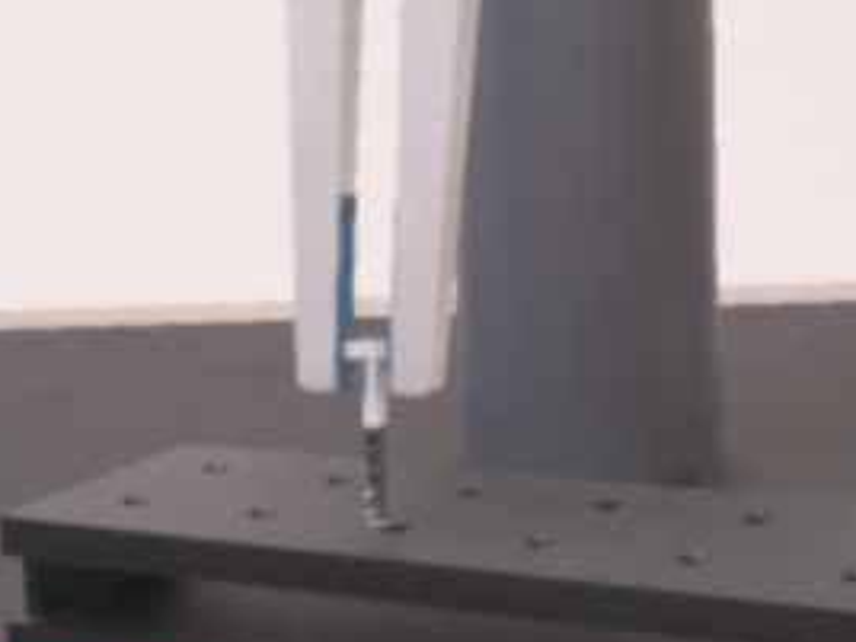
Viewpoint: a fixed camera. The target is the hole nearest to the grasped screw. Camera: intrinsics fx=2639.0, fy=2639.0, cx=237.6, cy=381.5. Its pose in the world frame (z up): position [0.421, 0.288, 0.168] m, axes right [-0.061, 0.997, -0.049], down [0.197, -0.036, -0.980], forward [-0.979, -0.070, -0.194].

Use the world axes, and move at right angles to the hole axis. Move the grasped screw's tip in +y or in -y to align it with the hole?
+y
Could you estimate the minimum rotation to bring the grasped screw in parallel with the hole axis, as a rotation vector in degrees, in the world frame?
[0, 11, 0]
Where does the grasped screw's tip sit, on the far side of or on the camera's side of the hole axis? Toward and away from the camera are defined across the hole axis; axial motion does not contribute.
Camera's side
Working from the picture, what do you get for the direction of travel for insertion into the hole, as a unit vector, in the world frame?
[0.00, 0.00, -1.00]
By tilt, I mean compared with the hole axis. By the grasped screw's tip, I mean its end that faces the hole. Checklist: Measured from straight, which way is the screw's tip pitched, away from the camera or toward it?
The tip is pitched 11° toward the camera.
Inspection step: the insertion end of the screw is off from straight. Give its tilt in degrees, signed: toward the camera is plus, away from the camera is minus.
11°
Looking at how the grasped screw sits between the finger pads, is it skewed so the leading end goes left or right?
Right
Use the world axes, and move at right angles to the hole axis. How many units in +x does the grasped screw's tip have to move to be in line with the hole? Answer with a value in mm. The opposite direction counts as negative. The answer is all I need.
-5.8
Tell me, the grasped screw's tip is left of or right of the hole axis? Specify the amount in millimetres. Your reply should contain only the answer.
2.9 mm left
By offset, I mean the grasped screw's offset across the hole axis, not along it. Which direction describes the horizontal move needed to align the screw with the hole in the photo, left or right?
Right
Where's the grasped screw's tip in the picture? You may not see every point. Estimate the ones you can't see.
(378, 524)
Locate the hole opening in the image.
(396, 527)
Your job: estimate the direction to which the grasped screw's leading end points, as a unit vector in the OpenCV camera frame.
[0.03, 1.00, 0.00]
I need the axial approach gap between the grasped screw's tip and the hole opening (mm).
2.2
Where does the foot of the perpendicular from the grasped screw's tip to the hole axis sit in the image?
(395, 515)
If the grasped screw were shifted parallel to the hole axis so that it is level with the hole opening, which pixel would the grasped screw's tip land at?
(379, 536)
